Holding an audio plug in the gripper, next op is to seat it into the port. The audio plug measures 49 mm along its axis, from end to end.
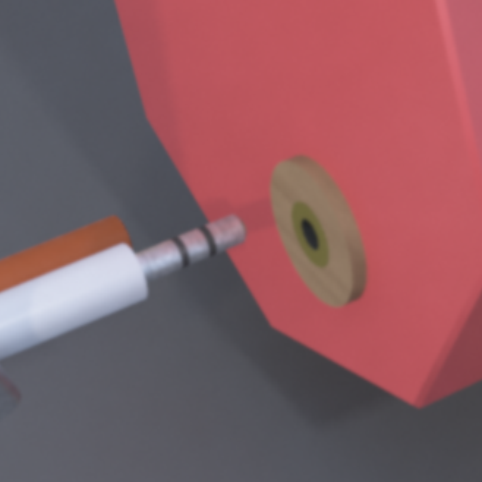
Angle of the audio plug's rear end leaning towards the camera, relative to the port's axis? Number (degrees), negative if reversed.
0
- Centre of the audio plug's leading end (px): (241, 227)
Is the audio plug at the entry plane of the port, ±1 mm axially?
No
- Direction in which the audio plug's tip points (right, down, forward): [0.87, -0.35, 0.34]
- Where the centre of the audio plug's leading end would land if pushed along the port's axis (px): (281, 210)
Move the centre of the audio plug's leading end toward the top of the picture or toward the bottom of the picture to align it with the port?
Down
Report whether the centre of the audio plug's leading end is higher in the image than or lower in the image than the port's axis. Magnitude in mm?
Higher, 4 mm
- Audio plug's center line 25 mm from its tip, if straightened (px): (44, 307)
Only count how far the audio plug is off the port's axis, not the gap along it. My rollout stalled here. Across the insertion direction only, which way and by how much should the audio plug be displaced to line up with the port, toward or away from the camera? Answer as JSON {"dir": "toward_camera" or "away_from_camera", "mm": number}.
{"dir": "toward_camera", "mm": 5}
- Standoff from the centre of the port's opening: 5 mm
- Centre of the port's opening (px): (310, 234)
